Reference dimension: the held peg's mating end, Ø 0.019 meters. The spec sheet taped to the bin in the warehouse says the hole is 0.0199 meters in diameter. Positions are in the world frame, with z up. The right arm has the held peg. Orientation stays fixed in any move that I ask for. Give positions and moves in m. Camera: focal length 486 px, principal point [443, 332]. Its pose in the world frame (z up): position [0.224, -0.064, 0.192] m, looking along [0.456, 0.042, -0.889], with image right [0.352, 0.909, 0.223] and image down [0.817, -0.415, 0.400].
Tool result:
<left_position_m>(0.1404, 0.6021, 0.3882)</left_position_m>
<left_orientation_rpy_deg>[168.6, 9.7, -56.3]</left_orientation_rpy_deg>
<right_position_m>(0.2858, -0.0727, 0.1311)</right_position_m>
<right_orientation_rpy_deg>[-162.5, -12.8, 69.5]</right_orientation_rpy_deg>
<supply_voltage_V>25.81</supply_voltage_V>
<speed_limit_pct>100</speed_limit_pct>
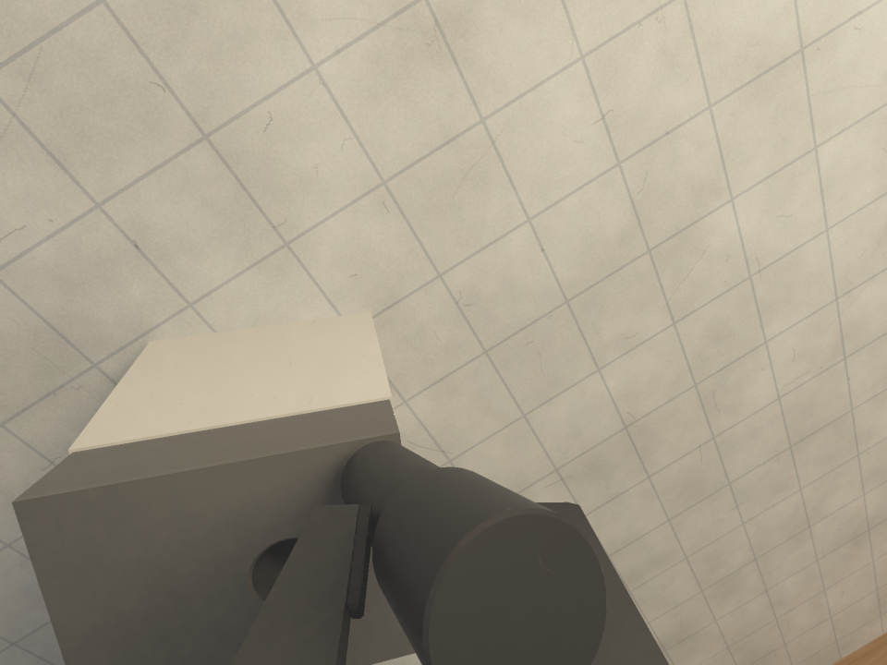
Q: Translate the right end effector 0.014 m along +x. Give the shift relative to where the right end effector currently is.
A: (0.0140, 0.0000, 0.0000)
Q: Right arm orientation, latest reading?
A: [-162.5, -12.8, 69.5]
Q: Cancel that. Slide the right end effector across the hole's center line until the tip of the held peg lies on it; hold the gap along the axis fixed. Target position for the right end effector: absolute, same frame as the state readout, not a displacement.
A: (0.3005, -0.1032, 0.1363)
